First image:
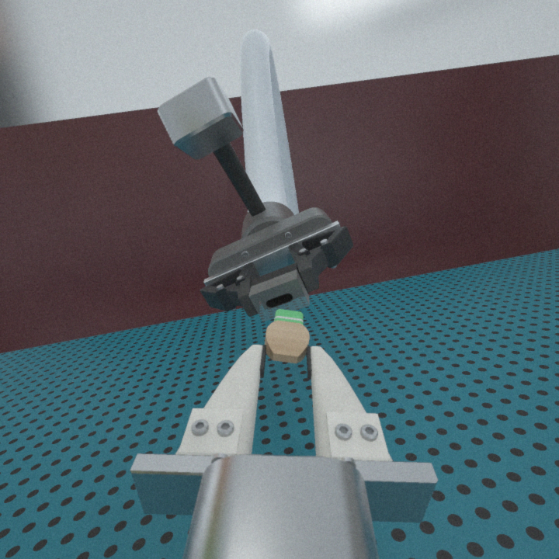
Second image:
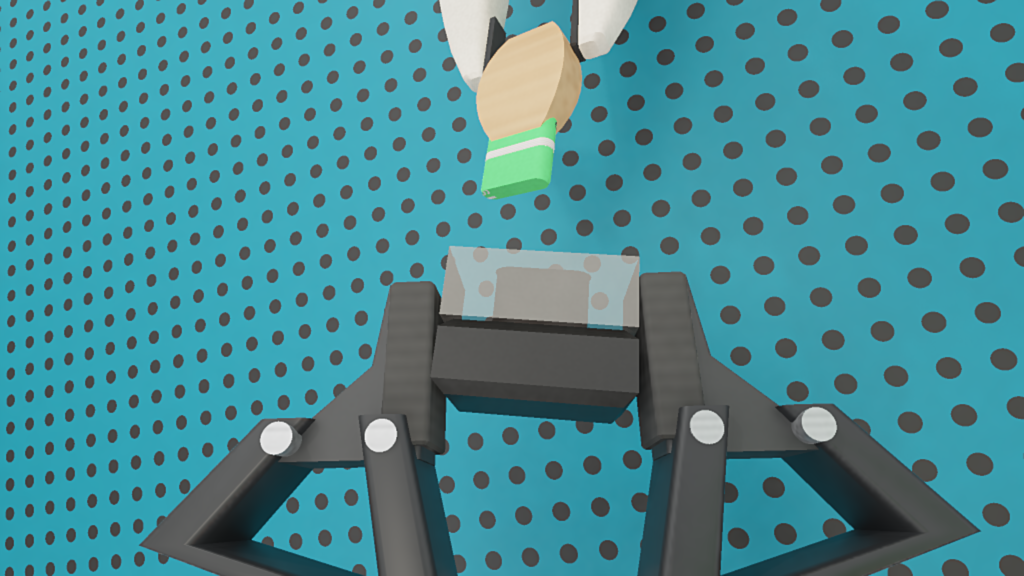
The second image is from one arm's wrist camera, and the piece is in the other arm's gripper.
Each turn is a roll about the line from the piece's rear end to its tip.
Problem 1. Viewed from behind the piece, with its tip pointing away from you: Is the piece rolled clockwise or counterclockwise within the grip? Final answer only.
Clockwise
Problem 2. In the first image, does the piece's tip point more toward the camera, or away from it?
Away
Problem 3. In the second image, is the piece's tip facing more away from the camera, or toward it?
Toward
